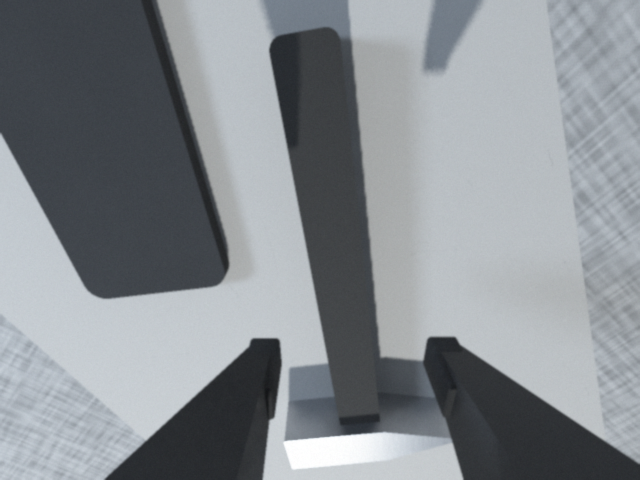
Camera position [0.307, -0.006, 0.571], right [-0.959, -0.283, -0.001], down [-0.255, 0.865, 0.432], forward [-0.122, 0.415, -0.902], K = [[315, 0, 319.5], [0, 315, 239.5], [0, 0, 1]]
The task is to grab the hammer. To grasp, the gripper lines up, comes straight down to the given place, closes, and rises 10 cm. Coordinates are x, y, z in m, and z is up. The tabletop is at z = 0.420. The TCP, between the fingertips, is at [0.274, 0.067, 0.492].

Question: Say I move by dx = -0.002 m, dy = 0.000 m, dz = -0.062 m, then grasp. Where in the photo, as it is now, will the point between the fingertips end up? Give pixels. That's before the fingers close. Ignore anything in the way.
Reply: [344, 260]

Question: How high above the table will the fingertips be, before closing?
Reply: 0.010 m

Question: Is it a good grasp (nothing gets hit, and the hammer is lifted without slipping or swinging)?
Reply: No
